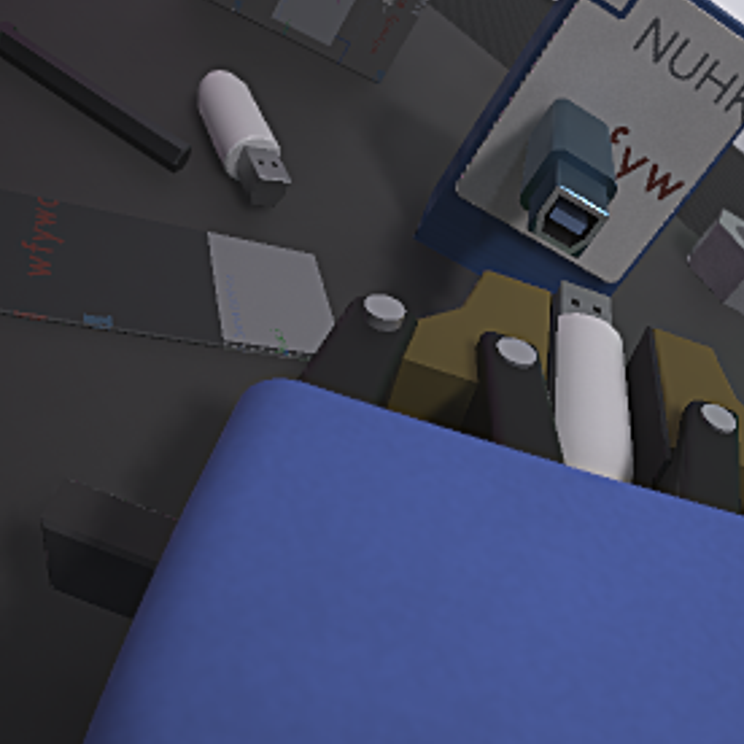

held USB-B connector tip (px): (577, 306)
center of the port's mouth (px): (567, 223)
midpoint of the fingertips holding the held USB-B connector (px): (573, 372)
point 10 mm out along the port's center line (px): (567, 248)
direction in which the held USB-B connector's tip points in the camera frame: [0.00, -0.56, 0.83]
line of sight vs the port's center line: 25°
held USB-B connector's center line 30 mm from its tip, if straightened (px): (578, 426)
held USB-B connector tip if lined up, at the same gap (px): (567, 270)
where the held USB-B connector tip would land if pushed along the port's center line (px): (576, 256)
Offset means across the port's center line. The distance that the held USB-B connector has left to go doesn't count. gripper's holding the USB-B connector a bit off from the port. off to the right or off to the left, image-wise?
to the right
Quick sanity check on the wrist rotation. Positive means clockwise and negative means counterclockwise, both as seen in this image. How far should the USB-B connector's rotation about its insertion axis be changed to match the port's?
12°
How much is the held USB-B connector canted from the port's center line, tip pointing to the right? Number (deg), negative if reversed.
0
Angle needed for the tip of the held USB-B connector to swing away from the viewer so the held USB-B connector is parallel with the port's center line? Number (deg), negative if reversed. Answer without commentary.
0
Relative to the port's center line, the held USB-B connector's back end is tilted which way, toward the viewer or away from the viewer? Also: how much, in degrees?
0°
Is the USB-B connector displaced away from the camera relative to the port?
Yes
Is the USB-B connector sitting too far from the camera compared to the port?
Yes
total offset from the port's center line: 6.6 mm
